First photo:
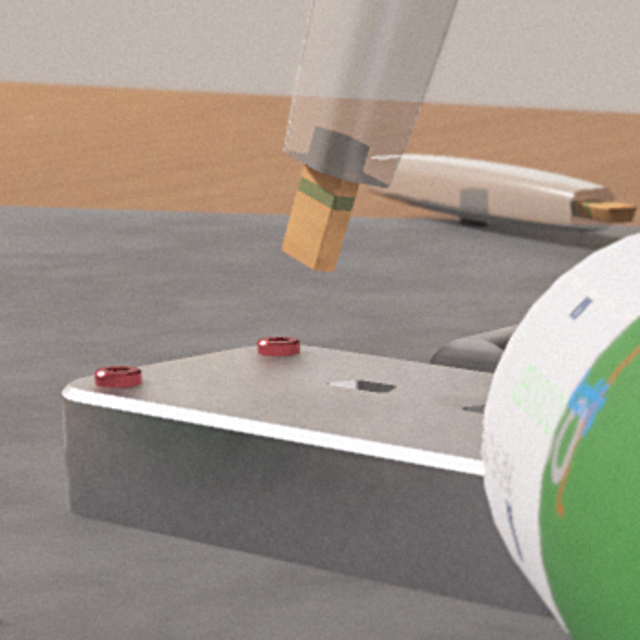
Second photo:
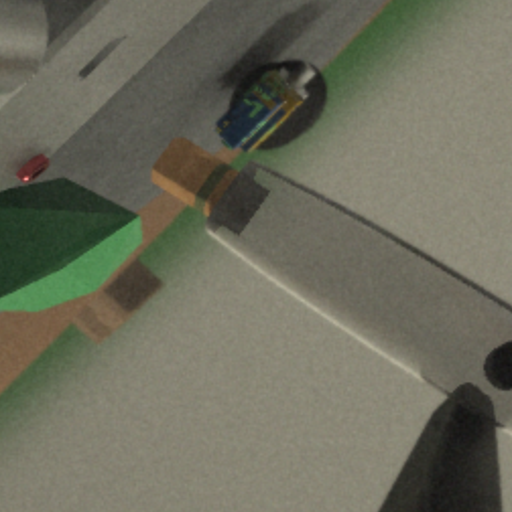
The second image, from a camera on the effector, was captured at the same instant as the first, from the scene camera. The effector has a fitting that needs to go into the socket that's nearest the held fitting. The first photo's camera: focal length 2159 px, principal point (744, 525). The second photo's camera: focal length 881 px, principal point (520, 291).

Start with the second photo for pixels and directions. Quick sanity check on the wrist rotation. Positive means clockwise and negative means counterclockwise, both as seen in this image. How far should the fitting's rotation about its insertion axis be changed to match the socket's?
-17°
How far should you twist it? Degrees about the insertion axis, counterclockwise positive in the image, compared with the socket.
+17
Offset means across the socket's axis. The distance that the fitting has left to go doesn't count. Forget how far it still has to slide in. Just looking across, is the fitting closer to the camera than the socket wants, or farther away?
farther away
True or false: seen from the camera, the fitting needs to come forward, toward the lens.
True
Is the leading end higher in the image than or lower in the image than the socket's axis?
lower
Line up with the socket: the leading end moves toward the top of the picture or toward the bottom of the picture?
up
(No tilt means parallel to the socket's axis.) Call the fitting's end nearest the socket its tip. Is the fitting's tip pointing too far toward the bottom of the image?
Yes
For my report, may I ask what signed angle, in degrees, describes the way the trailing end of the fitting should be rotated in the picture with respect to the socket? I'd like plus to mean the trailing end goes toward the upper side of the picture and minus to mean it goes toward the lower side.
-12°
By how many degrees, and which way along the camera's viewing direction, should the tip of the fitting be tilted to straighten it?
12° toward the camera
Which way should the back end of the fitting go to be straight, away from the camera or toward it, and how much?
Away from the camera, 12 degrees.
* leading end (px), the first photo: (310, 262)
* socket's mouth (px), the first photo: (366, 385)
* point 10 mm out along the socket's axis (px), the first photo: (364, 281)
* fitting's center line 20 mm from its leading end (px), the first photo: (368, 54)
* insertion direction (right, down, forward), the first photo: [-0.03, 0.97, 0.25]
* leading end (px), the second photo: (165, 155)
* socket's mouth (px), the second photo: (99, 57)
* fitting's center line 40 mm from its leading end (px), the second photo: (451, 333)
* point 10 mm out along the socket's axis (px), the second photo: (169, 124)
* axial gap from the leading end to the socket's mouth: 11.8 mm
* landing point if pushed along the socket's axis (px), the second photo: (86, 81)
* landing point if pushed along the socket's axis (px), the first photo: (313, 386)
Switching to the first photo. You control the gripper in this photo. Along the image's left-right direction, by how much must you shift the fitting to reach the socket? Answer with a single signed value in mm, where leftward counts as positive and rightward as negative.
-4.9 mm
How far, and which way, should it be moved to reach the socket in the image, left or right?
4.9 mm right
